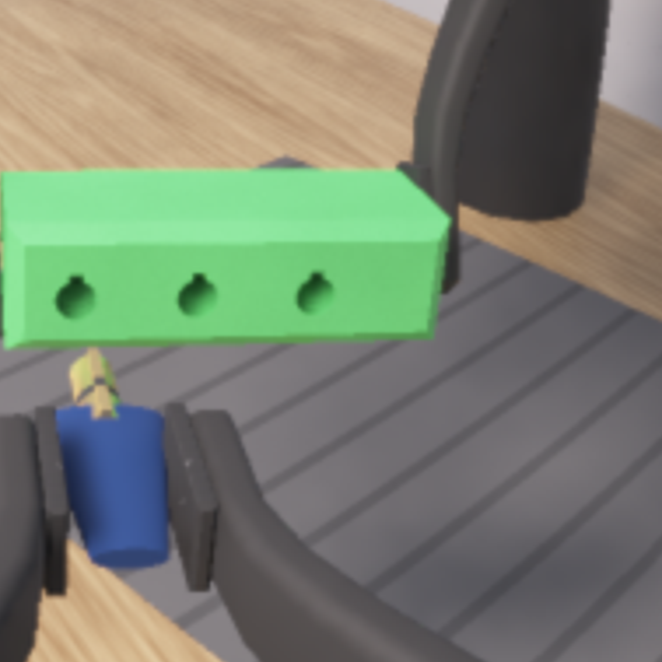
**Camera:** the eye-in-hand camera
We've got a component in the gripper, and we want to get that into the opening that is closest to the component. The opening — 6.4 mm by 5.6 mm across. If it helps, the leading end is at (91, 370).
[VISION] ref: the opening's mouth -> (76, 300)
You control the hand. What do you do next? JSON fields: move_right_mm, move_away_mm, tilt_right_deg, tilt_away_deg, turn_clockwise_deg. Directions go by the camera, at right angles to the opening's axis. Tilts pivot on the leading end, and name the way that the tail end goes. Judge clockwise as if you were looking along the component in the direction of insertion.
{"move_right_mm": 0.0, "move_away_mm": 0.0, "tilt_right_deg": 0, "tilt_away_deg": 0, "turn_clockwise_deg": 0}
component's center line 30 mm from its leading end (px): (120, 511)
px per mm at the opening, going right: 7.6
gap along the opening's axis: 20 mm
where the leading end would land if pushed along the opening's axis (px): (76, 300)
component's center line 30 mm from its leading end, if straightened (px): (120, 511)
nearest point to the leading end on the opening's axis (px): (91, 370)
